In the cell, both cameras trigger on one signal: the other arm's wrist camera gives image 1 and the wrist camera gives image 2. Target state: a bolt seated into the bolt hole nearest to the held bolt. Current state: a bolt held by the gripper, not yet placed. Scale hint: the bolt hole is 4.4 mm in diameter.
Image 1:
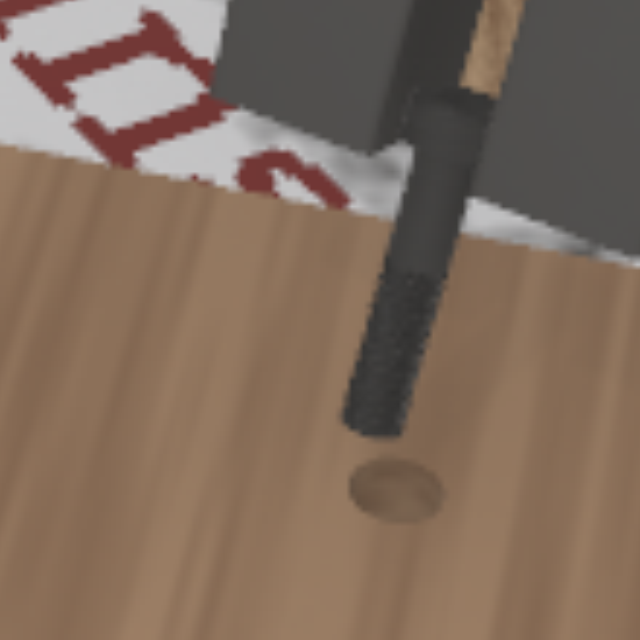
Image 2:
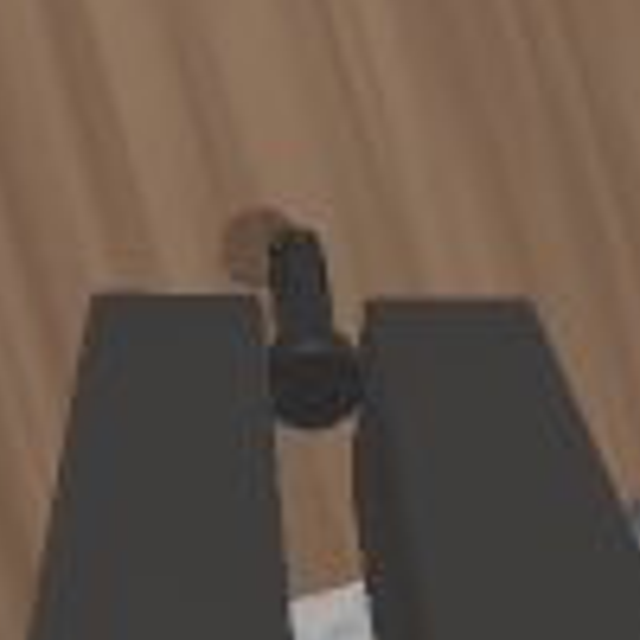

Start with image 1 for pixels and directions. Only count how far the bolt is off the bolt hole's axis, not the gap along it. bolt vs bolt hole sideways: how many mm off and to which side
2 mm, left
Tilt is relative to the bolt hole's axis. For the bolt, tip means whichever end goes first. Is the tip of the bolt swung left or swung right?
It's swung left.
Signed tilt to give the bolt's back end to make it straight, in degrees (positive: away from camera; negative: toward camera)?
-20°
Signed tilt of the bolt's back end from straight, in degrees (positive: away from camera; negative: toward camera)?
+20°
